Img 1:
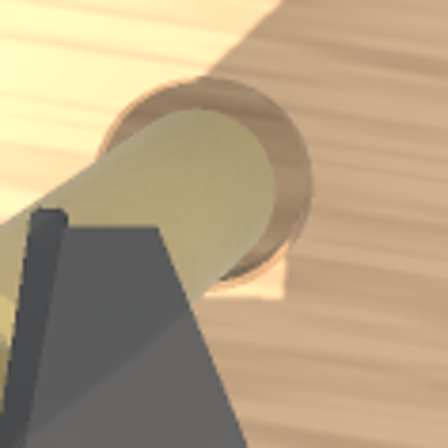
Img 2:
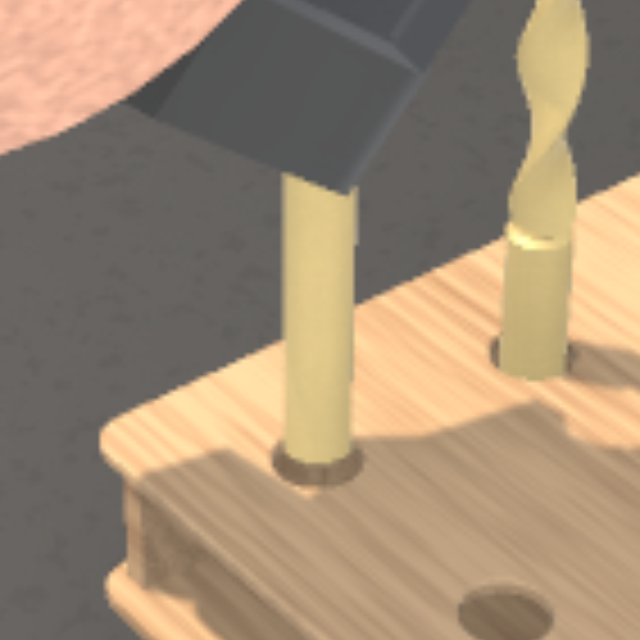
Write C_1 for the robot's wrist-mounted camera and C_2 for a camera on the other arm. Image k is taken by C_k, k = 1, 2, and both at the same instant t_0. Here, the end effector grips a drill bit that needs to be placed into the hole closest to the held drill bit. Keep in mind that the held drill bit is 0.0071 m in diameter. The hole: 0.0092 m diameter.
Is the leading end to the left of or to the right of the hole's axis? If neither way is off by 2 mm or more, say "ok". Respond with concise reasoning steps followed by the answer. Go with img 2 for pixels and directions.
Leading end at (317, 452), hole at (316, 458)
Gap along the axis ≈ 0.7 mm
Pushed straight in, it lands at (317, 457)
Its miss has a component of 0.2 px to the right
Scale that way ≈ 9.77 px/mm
Offset = 0.2 / 9.77 = 0.0 mm
Final answer: ok
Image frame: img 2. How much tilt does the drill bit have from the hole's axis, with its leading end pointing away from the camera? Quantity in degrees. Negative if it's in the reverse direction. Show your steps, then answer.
If it were straight, the drill bit would be seen about 51° from end-on
It's seen about 61° from end-on
Its back end leans 61 - 51 = 10° further from the camera, so its leading end points nearer to the camera
Final answer: -10
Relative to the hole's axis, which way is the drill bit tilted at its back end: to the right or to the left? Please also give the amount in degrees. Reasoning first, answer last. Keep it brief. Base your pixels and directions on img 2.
Leading end at (317, 452)
20 mm back along its center line: (319, 276)
If it were straight, that would be at (318, 295)
The difference has a component of 0.1 px to the right
At about 10.12 px/mm, that's 0.1 / 10.12 = 0.0 mm
Its back end leans asin(0.0 / 20) = 0° that way
Final answer: 0°
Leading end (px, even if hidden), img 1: (199, 187)
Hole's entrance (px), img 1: (202, 184)
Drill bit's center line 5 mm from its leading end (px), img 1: (173, 208)
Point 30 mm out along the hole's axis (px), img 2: (319, 218)
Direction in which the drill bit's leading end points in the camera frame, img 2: [0.02, 0.90, 0.44]
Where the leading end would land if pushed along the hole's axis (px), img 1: (201, 182)
